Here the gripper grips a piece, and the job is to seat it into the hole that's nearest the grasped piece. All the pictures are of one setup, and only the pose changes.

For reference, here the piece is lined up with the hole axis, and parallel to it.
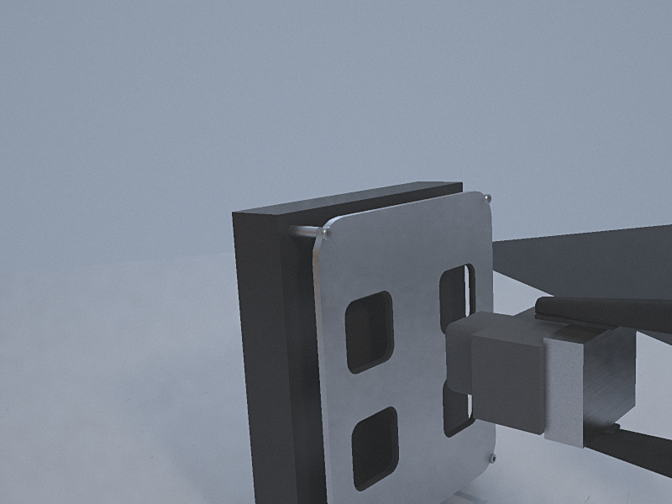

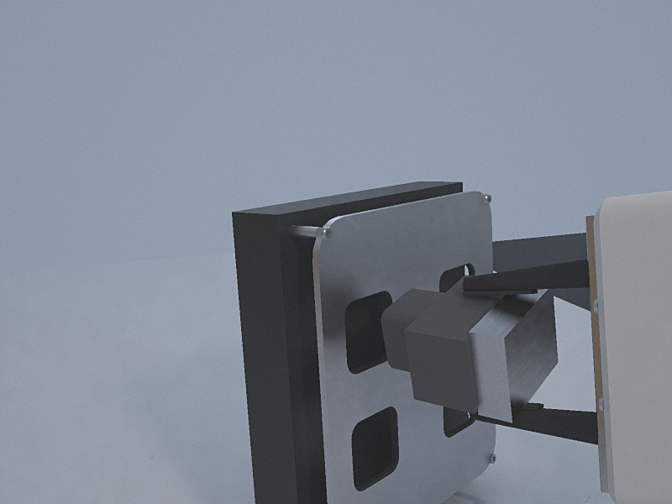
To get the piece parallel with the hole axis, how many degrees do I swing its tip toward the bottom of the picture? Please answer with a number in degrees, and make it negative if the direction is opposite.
0
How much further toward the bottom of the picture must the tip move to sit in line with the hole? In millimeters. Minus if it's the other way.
4.4
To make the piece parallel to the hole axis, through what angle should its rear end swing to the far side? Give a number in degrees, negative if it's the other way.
-5
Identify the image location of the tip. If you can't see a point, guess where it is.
(400, 327)
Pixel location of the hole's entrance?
(370, 331)
